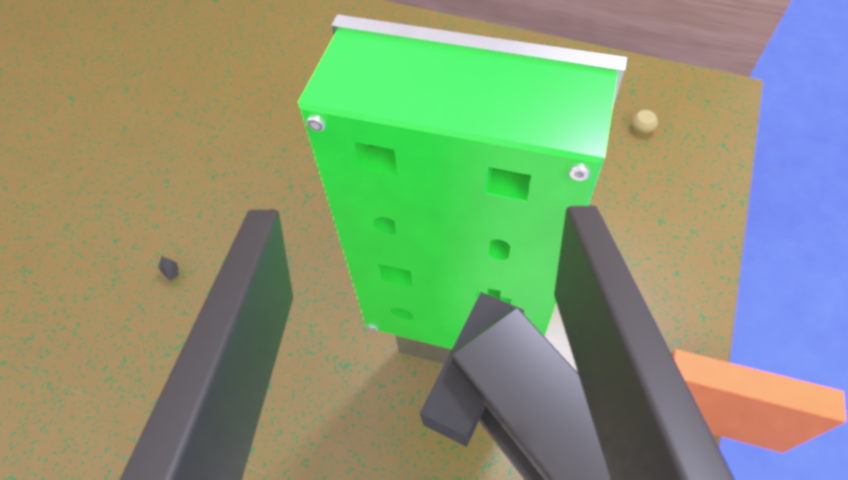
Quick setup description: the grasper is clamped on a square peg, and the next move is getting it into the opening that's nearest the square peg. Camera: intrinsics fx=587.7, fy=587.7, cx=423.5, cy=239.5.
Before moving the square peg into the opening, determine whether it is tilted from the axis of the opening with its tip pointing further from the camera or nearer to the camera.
nearer

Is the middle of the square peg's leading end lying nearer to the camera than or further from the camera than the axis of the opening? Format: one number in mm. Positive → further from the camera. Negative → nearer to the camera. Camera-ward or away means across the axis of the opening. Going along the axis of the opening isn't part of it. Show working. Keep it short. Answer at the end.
Tip at (501, 310), opening at (507, 184)
Gap along the axis ≈ 42.0 mm
Pushed straight in, it lands at (529, 188)
Its miss has a component of 1.6 px nearer to the camera
Scale that way ≈ 2.04 px/mm
Offset = 1.6 / 2.04 = 0.8 mm
Final answer: -0.8

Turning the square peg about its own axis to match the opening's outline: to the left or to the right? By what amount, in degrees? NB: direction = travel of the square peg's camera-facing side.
1° right

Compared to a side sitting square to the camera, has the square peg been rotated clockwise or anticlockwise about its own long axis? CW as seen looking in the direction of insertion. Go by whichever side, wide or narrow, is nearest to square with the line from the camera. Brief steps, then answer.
Across its tip, its midline runs from (480, 301) to (522, 319)
Square to the camera, that would run from (480, 299) to (522, 320)
So it's rolled about 8° anticlockwise
Final answer: anticlockwise

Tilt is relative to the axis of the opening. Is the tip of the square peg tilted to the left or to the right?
The tip is tilted to the right.

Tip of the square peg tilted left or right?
Right
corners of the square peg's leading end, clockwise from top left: (480, 291), (524, 309), (521, 328), (480, 310)
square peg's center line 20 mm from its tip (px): (469, 376)
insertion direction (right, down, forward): [0.27, -0.82, 0.51]
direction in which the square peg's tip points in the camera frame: [0.46, -0.78, 0.43]
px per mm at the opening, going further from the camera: 2.0
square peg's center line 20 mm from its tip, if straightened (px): (485, 380)
